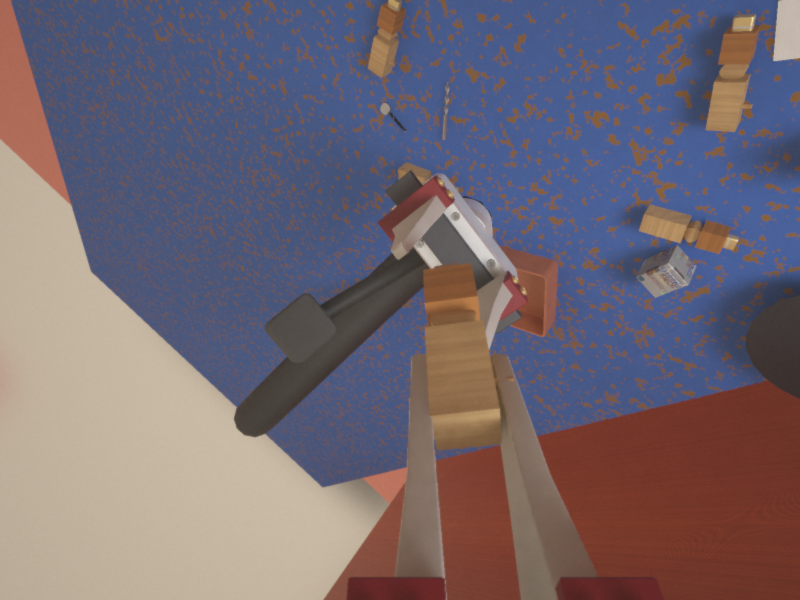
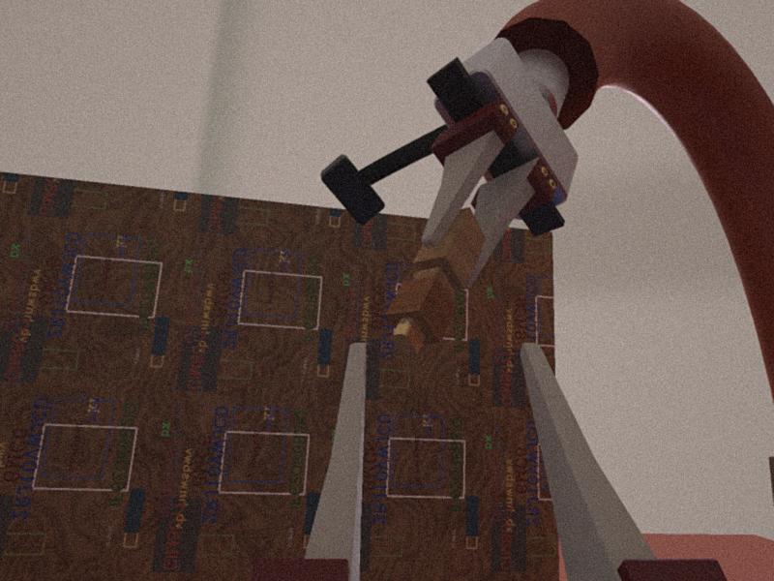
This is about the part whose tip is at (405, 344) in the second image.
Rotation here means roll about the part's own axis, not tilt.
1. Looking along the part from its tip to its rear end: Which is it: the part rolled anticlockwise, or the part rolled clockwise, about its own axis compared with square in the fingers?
Clockwise

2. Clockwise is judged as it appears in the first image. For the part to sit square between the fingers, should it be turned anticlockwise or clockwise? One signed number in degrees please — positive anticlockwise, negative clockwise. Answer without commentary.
-10

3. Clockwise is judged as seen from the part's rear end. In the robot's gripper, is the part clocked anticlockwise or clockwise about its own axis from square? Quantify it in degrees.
Anticlockwise, 10 deg
